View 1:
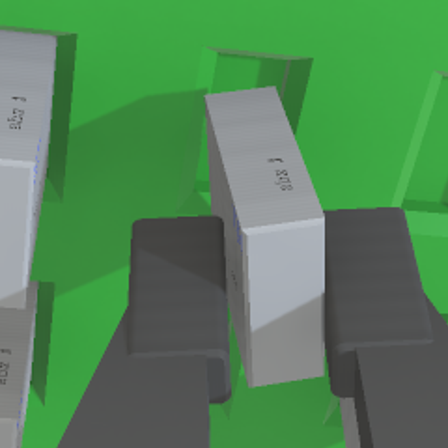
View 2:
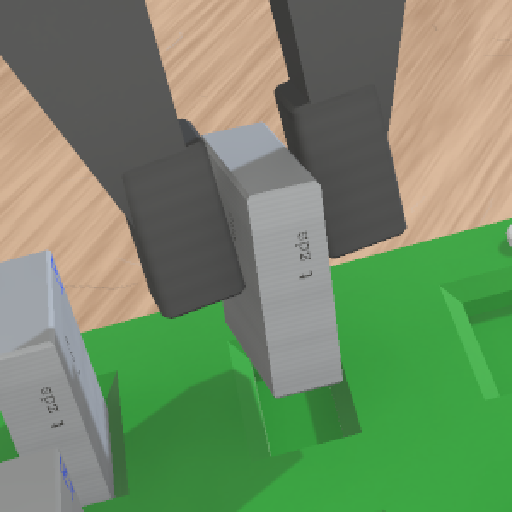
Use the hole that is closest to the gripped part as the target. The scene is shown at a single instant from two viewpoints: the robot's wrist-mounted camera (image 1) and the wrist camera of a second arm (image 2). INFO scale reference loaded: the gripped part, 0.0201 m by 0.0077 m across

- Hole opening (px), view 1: [241, 139]
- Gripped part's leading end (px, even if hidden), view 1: [242, 163]
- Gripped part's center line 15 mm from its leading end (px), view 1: [268, 251]
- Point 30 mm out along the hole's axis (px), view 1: [255, 344]
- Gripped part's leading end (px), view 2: [282, 353]
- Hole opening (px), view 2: [291, 384]
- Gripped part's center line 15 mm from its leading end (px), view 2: [265, 229]
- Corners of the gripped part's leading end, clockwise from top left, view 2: [230, 325], [286, 312], [338, 383], [277, 398]
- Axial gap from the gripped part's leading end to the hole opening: 4.4 mm
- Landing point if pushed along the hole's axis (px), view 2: [291, 384]
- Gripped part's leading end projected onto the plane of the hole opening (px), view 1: [240, 139]

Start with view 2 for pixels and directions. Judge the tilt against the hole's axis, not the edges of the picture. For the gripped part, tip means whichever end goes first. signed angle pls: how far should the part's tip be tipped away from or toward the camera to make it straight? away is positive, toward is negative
+5°

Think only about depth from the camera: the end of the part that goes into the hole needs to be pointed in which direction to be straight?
Away from the camera

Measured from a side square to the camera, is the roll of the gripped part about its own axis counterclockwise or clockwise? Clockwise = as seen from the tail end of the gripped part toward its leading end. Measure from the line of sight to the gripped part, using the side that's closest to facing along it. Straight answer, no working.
Counterclockwise

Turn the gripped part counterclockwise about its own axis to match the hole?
No

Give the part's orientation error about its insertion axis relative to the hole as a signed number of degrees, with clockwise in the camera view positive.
-10°

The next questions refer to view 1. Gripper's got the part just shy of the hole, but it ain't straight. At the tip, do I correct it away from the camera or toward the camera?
Toward

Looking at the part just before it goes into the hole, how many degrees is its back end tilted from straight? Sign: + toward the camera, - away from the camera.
+4°
